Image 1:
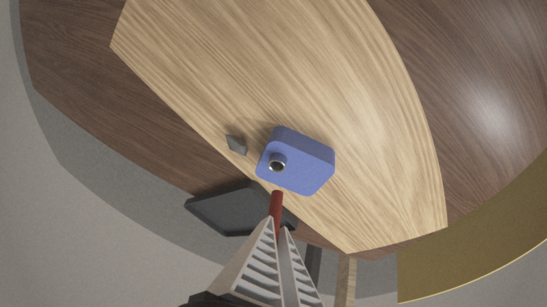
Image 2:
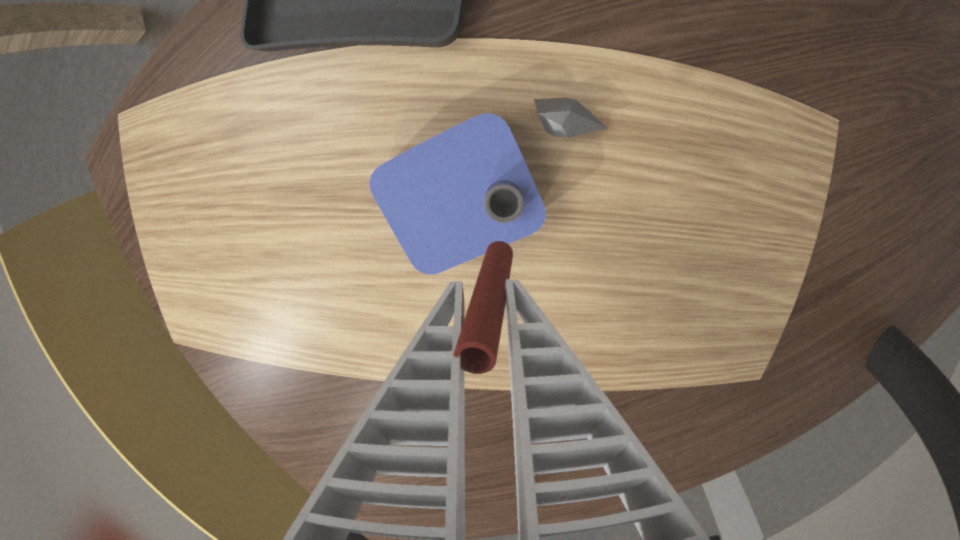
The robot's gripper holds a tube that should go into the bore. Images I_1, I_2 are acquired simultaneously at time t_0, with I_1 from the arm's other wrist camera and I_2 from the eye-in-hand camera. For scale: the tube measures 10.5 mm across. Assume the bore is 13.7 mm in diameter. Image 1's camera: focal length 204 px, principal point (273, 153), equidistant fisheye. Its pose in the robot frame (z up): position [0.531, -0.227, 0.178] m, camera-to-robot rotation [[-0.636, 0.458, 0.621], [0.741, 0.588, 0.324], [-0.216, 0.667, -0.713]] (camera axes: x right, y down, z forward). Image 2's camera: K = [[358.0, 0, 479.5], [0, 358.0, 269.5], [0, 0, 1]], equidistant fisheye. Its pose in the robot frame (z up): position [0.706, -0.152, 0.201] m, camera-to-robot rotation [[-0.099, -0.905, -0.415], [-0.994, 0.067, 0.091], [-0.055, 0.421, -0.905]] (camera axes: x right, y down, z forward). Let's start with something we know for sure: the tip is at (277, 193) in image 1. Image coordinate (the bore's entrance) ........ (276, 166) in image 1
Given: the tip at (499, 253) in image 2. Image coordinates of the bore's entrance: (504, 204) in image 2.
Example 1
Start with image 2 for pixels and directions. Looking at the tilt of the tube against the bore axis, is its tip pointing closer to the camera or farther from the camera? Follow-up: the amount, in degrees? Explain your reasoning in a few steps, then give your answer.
Tip at (499, 253)
50 mm back along its center line: (480, 334)
If it were straight, that would be at (498, 327)
The difference has a component of 7.8 px farther from the camera
At about 3.15 px/mm, that's 7.8 / 3.15 = 2.5 mm
Its rear end leans asin(2.5 / 50) = 3° that way, so its tip points closer to the camera
=> Closer, 3°
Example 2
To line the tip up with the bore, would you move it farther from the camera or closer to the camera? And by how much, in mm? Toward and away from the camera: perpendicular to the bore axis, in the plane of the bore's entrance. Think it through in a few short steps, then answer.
Image 2: tip at (499, 253), bore at (504, 204)
Image 1: tip at (277, 193), bore at (276, 166)
Let g be the gap along the axis, d the offset away from image 2's camera, and s the offset to the right in image 2
s ≈ -2.1 mm
In image 2 it looks 18.8 mm out along the axis: 0.25 g + 0.97 d + 0.02 s = 18.8
In image 1 it looks 21.9 mm out along the axis: 0.74 g - 0.56 d - 0.38 s = 21.9
Solving: g = 36.2 mm, d = 10.1 mm
=> Closer, 10.1 mm
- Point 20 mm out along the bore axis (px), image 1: (271, 181)
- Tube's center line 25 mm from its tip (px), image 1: (274, 218)
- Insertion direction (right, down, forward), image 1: [0.22, -0.67, 0.71]
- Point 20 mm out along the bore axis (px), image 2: (504, 216)
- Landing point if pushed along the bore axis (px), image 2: (499, 224)
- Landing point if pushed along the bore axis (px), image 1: (284, 164)
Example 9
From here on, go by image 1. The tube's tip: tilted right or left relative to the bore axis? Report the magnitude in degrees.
Left, 6°
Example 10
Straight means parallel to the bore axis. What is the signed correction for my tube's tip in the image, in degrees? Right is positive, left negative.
6°
